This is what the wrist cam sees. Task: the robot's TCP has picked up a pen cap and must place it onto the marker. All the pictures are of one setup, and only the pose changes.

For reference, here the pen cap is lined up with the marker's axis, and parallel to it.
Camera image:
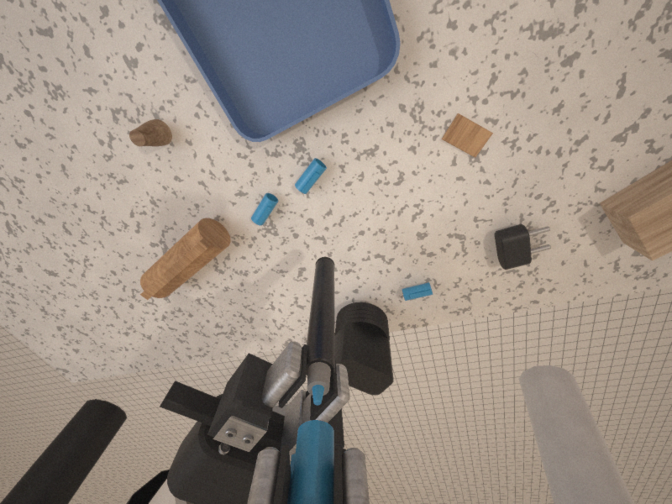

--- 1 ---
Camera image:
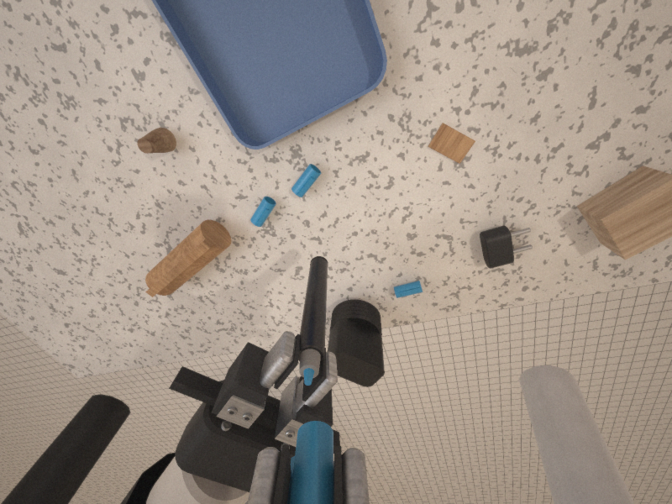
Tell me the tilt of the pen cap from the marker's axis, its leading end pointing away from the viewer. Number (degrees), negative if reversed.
5
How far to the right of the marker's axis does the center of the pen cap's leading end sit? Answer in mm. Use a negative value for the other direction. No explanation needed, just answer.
4.5
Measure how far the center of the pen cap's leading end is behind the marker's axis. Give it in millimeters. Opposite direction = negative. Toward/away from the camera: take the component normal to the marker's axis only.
-6.3
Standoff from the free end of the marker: 25.7 mm

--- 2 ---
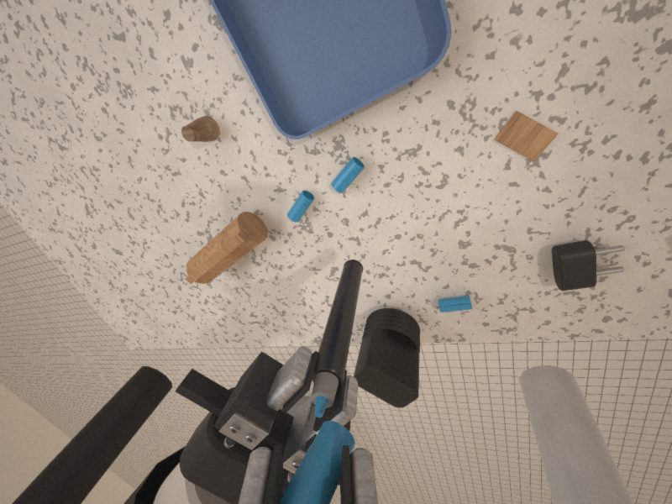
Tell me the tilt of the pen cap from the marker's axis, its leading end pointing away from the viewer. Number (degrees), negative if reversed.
-3
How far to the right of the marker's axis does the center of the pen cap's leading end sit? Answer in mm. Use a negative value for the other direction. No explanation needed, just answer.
8.6
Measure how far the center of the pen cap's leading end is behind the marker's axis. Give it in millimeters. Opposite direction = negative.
-1.4
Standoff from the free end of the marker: 5.6 mm

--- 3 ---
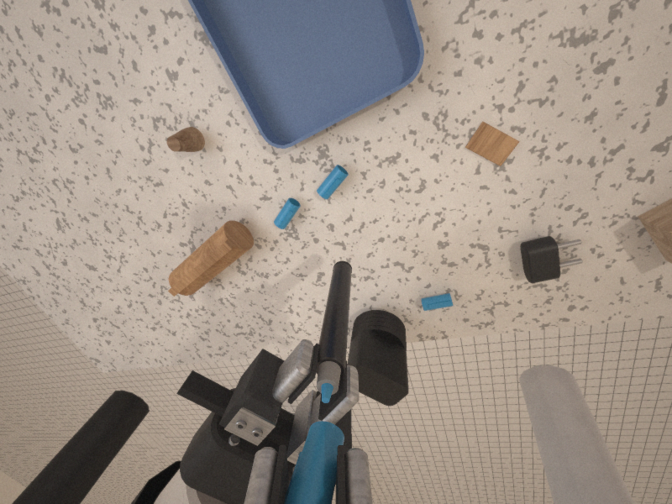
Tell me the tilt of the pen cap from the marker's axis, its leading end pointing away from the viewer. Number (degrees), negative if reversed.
2
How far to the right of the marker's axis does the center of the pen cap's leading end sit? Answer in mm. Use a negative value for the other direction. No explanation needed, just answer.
2.0
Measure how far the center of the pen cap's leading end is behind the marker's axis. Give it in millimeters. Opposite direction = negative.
1.3
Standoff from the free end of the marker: 12.1 mm

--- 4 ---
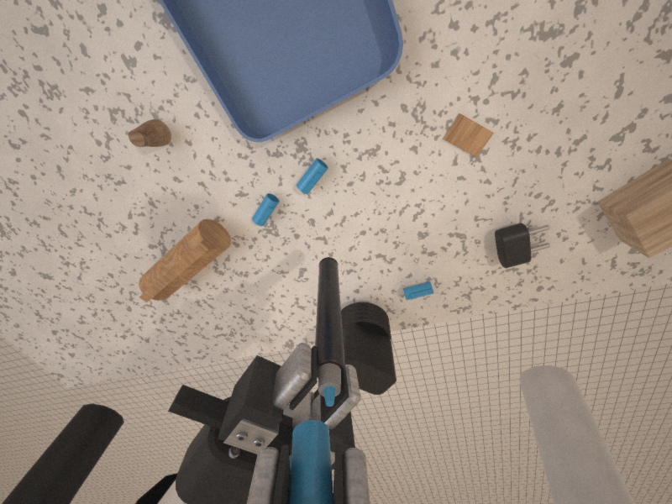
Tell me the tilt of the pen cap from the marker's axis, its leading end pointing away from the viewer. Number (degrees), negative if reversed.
0
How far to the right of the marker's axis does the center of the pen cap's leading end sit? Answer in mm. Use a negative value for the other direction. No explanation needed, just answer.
-6.8
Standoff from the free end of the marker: 10.3 mm

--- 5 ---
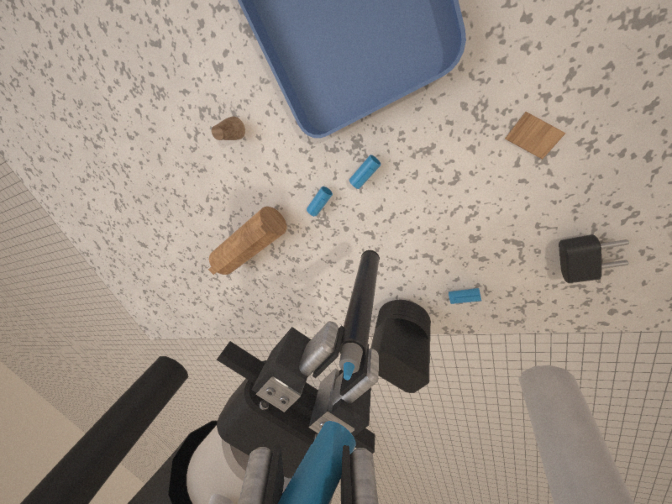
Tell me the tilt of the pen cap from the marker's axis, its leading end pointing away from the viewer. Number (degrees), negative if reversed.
-3
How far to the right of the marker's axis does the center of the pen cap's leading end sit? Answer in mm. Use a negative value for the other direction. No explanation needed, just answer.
1.4
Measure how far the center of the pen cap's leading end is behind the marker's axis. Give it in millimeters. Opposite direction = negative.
-0.7
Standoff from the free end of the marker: 24.4 mm
